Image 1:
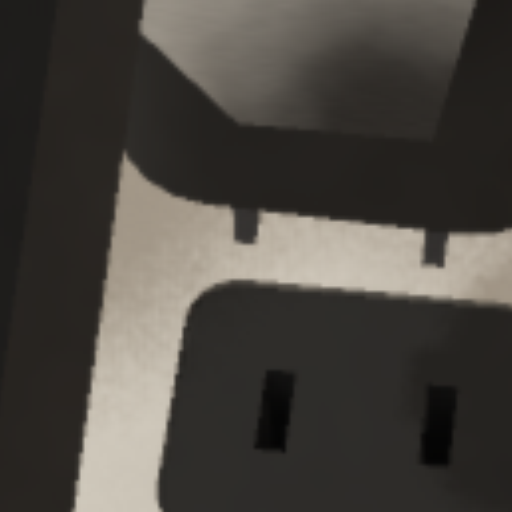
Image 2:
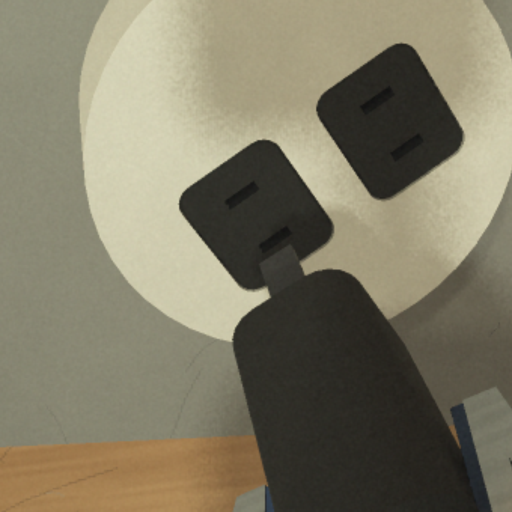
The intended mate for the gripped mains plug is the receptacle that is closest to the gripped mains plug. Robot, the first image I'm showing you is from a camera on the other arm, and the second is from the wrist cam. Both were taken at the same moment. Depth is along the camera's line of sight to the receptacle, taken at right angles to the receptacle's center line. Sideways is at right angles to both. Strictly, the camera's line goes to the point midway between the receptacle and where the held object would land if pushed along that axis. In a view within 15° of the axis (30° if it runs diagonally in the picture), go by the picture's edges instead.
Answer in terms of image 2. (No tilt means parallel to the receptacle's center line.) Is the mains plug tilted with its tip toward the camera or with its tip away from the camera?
It's tilted 4° with its tip toward the camera.
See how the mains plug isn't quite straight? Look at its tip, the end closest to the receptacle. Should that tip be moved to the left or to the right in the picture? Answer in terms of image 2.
Left
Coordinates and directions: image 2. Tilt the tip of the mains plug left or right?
Left
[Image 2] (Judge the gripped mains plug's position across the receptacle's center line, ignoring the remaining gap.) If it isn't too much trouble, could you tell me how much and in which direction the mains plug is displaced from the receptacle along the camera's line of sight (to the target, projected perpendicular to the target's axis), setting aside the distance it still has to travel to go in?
1 mm toward the camera
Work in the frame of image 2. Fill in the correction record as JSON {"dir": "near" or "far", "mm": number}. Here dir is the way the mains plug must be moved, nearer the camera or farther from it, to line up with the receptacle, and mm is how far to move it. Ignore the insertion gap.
{"dir": "far", "mm": 1}
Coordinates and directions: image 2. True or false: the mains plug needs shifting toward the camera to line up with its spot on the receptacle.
False
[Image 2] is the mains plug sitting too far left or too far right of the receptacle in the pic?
too far right
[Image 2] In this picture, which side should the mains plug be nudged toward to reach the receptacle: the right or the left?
It should be nudged toward the left.
